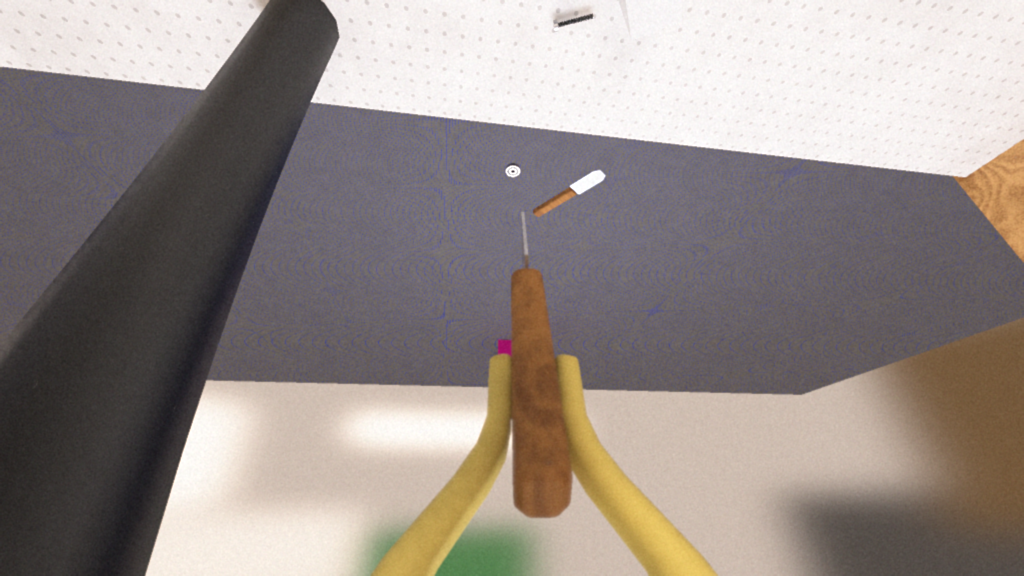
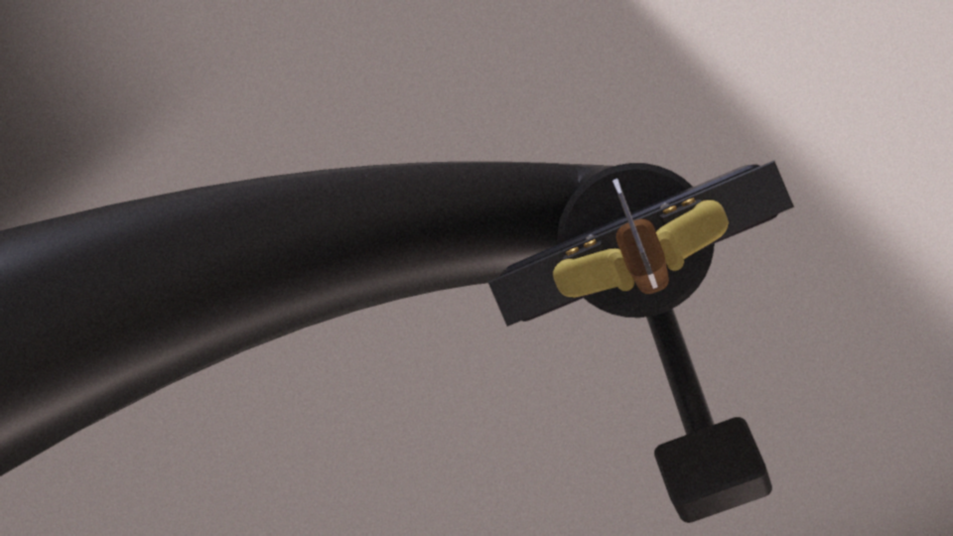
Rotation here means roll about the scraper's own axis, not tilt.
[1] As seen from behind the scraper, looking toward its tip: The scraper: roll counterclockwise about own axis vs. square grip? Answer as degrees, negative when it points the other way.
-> 3

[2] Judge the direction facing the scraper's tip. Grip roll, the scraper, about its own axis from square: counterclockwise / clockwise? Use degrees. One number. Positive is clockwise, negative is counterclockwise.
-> 3
